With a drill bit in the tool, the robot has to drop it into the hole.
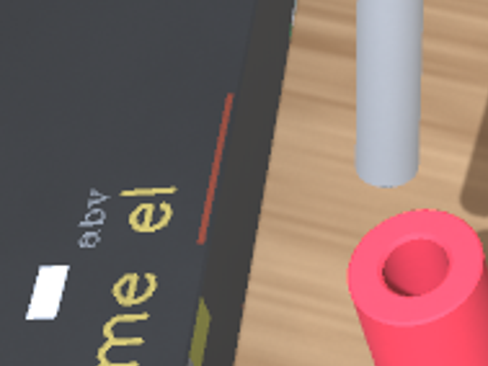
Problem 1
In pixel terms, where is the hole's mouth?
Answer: (414, 264)
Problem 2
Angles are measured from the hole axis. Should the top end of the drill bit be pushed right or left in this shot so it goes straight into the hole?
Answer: Left.
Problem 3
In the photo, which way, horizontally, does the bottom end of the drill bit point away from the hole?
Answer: Left
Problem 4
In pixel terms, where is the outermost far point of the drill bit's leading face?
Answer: (381, 154)
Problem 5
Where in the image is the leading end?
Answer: (387, 170)
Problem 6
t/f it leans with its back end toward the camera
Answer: false
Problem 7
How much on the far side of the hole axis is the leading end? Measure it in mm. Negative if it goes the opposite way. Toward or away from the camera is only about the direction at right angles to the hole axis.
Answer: 3.8
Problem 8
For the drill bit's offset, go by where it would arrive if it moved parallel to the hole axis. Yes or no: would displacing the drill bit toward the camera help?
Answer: Yes
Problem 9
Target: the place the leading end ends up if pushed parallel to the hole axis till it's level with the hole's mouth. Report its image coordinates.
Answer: (409, 243)
